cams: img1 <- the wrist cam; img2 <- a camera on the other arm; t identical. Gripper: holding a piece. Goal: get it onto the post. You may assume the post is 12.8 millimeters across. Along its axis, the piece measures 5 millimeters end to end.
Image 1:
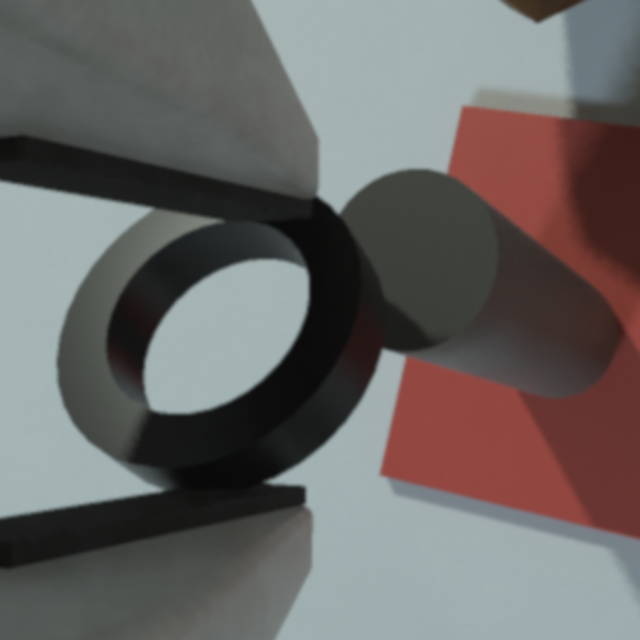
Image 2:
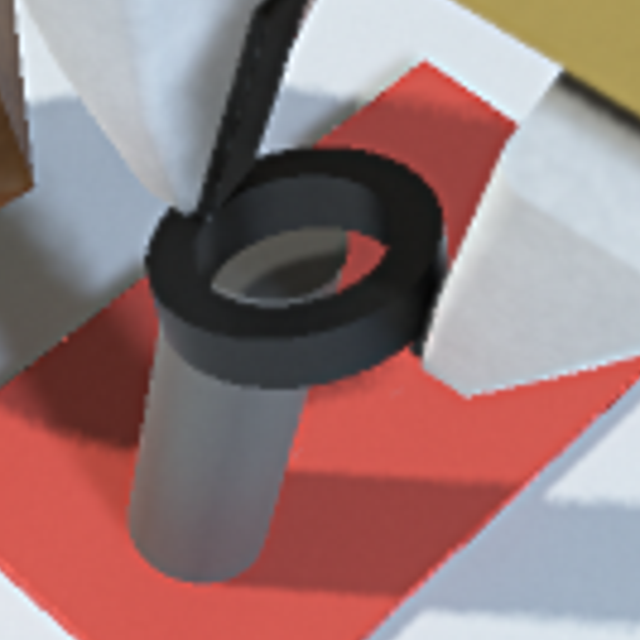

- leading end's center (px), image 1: (239, 348)
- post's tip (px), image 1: (408, 259)
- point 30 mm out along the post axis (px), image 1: (153, 126)
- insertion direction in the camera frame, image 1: [0.30, 0.18, 0.94]
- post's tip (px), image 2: (263, 232)
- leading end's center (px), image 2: (302, 291)
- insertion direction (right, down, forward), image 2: [-0.04, 0.56, 0.83]
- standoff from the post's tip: 7 mm
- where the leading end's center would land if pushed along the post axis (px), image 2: (286, 351)
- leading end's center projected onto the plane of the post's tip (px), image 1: (290, 359)

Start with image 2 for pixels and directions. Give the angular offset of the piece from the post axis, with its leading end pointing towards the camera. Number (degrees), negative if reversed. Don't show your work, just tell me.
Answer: 8

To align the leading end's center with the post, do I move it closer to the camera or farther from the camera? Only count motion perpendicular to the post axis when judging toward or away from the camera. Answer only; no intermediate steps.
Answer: farther

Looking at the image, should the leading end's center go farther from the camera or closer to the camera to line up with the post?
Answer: farther

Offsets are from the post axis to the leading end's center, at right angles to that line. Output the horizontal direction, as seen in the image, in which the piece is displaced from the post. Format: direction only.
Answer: right

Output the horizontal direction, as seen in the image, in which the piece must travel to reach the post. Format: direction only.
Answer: left

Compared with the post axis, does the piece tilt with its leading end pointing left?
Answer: no
